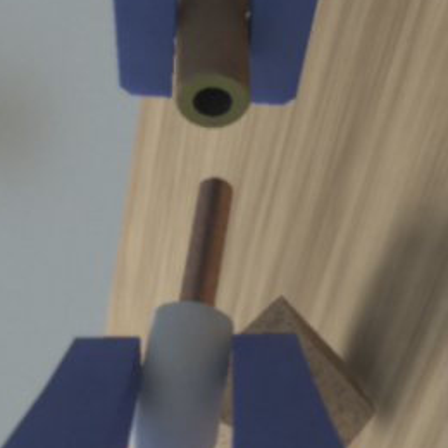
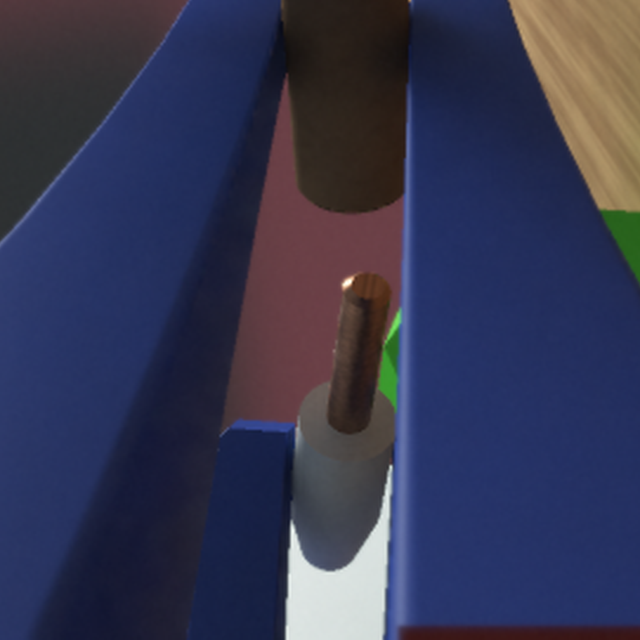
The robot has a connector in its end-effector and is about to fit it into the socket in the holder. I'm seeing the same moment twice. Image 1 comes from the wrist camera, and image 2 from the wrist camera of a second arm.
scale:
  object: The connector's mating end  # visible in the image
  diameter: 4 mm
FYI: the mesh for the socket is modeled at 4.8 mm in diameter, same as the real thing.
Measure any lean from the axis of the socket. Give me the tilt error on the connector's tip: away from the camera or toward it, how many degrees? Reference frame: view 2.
Toward the camera, 8°
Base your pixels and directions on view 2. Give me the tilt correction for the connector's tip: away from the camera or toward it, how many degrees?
Away from the camera, 8°
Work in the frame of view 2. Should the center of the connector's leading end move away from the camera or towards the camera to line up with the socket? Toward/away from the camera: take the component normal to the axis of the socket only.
Towards
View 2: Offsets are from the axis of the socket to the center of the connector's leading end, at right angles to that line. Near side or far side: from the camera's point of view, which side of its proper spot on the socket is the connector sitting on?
Far side
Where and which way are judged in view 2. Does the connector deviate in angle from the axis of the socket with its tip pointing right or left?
Right
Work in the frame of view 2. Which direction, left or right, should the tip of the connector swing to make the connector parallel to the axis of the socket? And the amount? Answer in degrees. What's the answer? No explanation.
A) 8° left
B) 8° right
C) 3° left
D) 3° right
A
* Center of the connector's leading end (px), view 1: (217, 184)
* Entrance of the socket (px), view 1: (212, 101)
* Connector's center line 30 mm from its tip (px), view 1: (175, 425)
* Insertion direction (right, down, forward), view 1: [-0.03, -0.85, 0.53]
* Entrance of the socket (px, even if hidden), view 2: (354, 178)
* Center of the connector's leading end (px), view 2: (368, 285)
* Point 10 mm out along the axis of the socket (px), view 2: (360, 278)
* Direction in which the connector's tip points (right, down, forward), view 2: [0.12, -0.77, -0.63]
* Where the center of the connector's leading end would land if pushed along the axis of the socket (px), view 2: (362, 168)
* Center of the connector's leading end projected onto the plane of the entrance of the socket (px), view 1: (216, 110)
